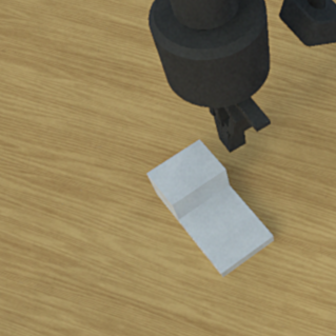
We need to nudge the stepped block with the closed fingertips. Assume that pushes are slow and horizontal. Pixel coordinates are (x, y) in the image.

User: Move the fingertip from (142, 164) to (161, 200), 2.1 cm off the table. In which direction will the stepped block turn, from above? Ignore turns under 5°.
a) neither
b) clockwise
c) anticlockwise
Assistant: c
